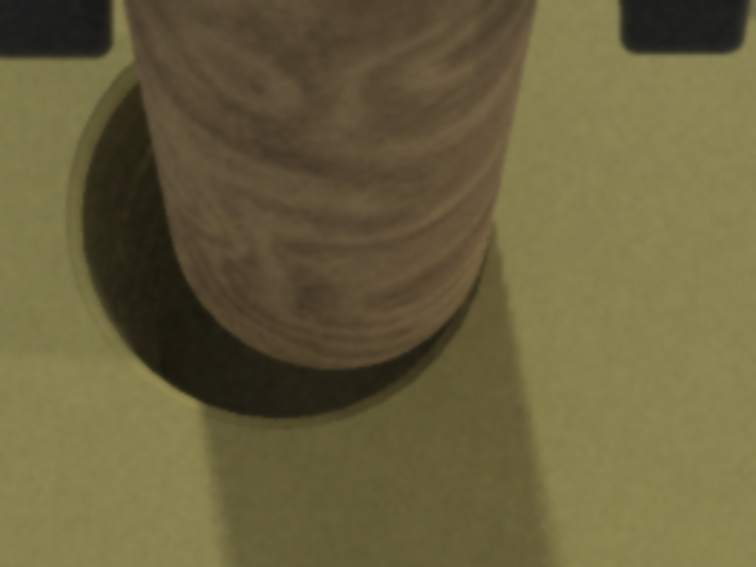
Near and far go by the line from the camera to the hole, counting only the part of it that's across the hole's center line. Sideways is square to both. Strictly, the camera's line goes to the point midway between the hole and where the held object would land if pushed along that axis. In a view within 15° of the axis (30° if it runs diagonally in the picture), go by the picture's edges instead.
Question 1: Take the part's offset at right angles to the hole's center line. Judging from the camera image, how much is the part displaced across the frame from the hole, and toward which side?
2.8 mm toward the right
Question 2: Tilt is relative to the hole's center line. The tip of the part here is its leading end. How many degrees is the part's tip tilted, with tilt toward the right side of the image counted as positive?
-5°
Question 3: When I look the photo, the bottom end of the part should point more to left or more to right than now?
right
